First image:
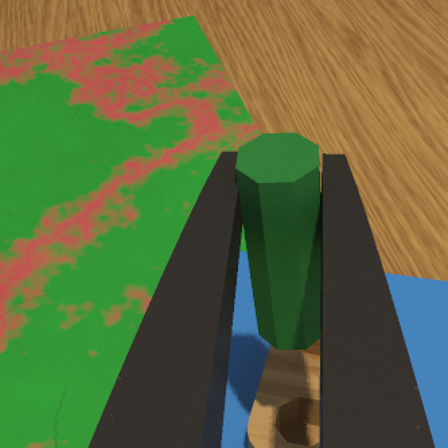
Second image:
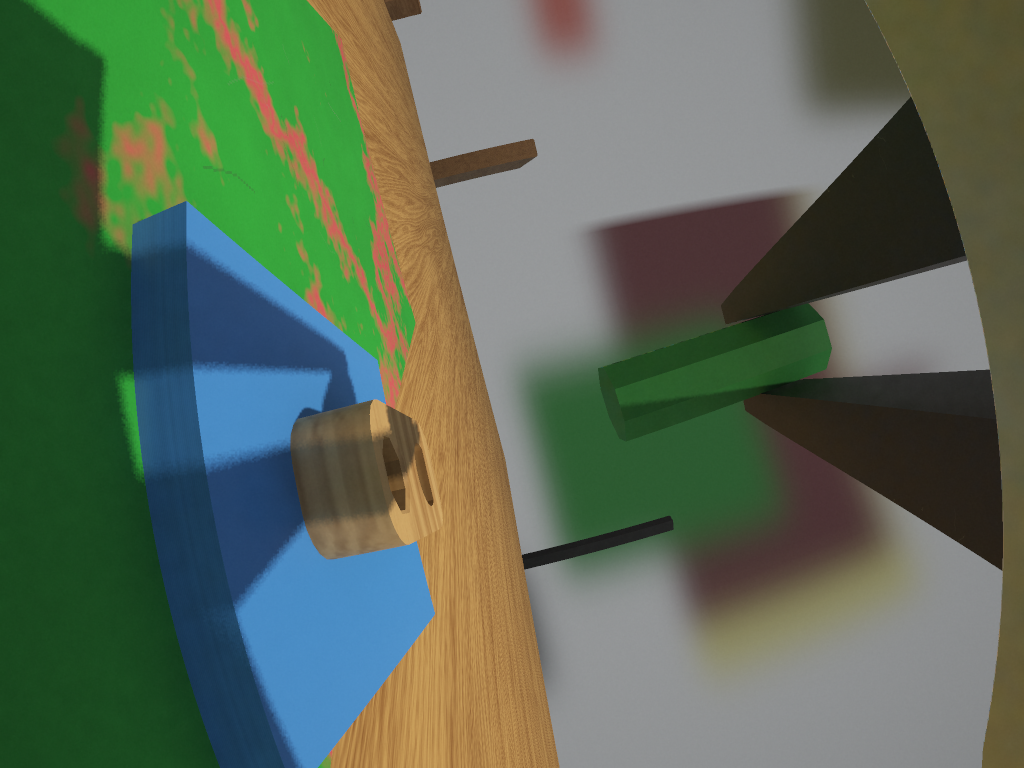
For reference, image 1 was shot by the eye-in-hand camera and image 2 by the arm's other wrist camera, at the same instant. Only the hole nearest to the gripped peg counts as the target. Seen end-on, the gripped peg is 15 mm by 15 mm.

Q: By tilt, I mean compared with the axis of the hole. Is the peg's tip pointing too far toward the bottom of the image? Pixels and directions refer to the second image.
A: Yes

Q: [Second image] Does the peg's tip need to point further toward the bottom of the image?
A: No

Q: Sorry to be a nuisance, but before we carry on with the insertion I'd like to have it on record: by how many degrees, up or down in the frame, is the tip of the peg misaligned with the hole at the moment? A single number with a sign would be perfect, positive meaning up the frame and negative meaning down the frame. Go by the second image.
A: -4°

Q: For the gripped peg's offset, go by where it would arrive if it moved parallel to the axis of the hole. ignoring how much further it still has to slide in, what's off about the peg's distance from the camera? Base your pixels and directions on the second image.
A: it's too close

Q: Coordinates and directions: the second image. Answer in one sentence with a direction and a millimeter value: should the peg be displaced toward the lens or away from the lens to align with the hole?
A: It should be displaced 2.7 mm away from the lens.

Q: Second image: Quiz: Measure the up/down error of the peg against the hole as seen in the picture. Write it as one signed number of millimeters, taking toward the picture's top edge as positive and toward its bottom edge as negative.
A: +3.1 mm

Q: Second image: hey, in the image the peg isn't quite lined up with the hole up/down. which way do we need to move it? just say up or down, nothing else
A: down

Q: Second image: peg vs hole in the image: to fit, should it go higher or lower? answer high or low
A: low
